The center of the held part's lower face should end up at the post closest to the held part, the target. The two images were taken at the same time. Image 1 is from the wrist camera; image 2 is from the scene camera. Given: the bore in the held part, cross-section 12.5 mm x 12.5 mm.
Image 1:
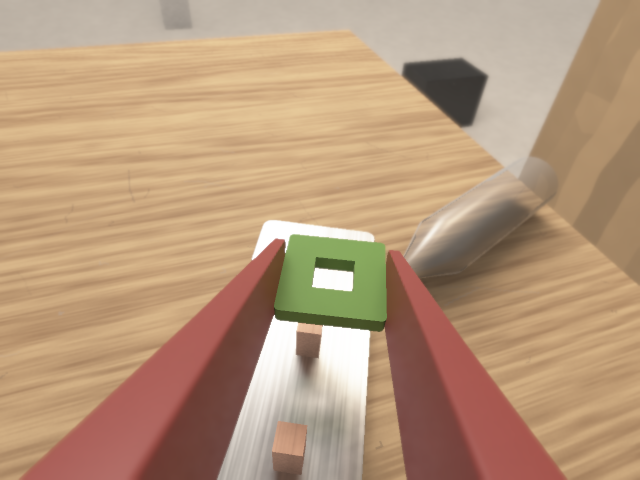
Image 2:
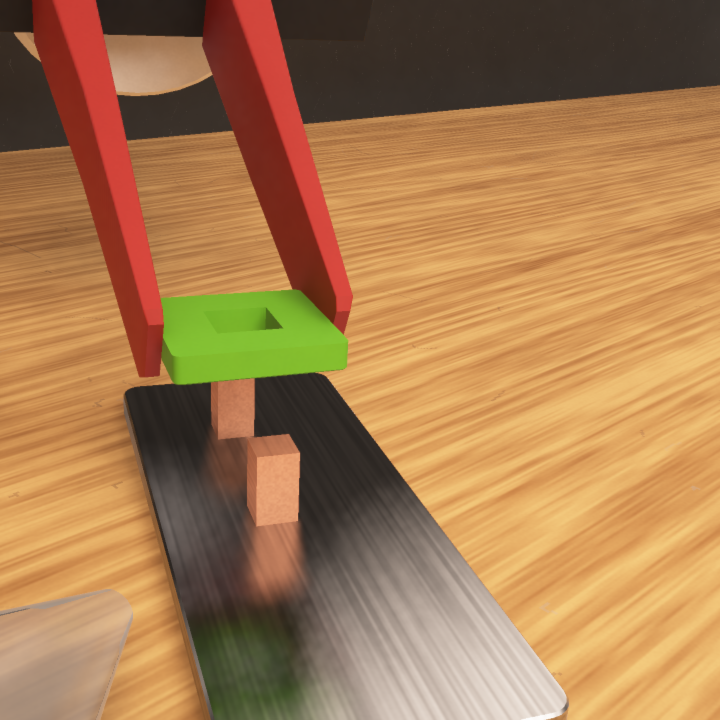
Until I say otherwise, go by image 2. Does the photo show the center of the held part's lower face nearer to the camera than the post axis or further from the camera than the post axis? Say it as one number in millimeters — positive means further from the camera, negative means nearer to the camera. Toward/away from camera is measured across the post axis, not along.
-1.4
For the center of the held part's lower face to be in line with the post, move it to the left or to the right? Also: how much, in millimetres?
right, 6.2 mm
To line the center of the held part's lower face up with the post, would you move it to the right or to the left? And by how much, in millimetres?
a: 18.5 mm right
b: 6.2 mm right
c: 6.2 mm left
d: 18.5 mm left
b
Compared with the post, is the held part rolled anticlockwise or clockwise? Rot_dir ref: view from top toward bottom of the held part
anticlockwise
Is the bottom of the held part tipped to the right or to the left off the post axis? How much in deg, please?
0°
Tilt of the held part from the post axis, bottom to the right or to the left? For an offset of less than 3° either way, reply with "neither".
neither
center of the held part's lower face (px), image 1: [332, 284]
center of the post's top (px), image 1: [310, 322]
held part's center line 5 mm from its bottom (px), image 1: [333, 274]
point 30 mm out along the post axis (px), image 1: [313, 264]
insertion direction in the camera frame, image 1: [-0.05, 0.71, 0.70]
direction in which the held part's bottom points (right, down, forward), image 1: [-0.05, 0.71, 0.70]
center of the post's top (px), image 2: [273, 445]
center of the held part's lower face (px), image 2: [242, 346]
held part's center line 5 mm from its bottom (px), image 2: [242, 321]
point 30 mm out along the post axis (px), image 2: [275, 303]
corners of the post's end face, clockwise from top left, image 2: [247, 438], [288, 434], [299, 452], [257, 457]
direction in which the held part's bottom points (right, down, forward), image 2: [-0.05, 0.93, 0.37]
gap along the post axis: 21.8 mm
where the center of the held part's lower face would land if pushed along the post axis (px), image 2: [241, 448]
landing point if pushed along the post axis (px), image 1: [328, 325]
